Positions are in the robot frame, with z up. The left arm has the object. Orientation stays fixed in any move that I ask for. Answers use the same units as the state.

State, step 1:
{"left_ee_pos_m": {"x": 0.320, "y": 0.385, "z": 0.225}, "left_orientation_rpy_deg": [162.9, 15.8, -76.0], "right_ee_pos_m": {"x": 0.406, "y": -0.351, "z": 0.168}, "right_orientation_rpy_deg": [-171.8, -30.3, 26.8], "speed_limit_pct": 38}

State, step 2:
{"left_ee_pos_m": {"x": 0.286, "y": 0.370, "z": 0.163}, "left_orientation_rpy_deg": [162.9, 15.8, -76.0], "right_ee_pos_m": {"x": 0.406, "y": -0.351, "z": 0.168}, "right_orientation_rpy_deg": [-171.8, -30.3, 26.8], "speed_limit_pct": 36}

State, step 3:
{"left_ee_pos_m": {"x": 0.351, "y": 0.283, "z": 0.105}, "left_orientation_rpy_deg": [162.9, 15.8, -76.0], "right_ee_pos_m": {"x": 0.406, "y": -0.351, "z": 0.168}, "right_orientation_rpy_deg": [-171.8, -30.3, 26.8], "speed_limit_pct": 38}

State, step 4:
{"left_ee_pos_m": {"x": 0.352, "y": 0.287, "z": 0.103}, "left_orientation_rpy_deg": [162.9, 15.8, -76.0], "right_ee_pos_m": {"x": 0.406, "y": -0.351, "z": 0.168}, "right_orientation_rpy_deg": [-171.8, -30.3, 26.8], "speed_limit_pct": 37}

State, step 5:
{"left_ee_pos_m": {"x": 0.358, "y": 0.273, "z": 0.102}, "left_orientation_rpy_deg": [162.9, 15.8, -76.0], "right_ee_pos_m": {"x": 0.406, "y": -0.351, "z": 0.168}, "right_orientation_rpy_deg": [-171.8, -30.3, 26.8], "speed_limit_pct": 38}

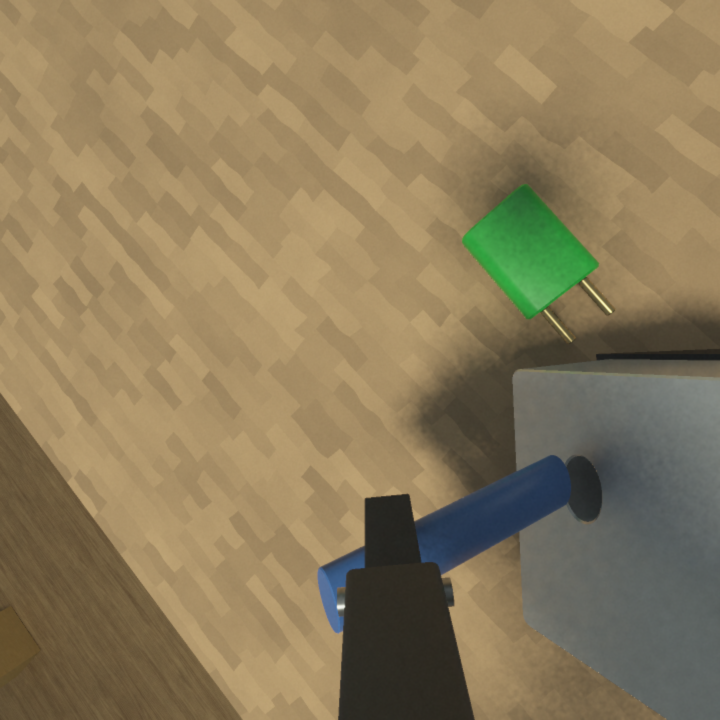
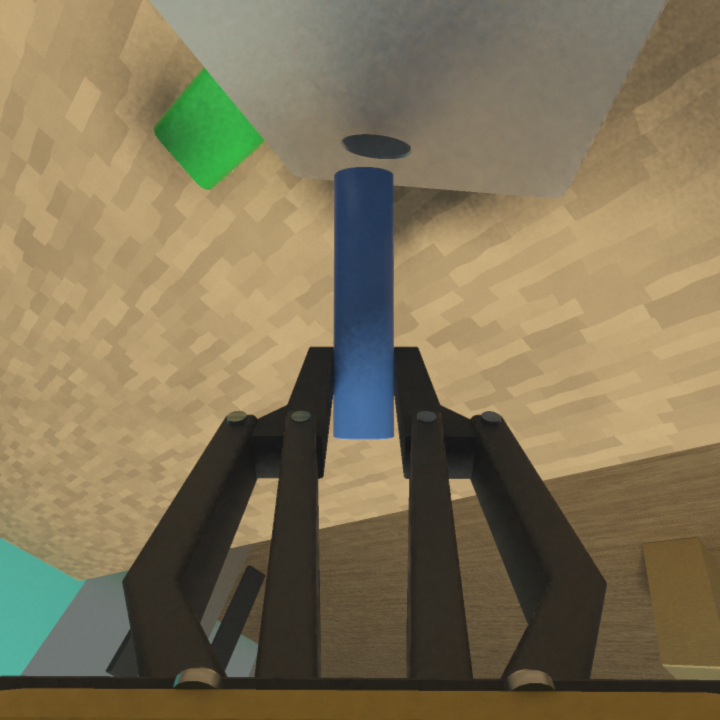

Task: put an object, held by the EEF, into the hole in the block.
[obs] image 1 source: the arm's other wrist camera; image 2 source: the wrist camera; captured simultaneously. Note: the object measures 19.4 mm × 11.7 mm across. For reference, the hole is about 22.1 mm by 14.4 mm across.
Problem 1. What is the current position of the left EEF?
{"x": 0.358, "y": 0.273, "z": 0.102}
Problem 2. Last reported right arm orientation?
[-171.8, -30.3, 26.8]
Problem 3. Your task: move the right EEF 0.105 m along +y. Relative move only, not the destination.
{"x": 0.000, "y": 0.105, "z": 0.000}
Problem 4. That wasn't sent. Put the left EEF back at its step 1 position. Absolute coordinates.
{"x": 0.320, "y": 0.385, "z": 0.225}
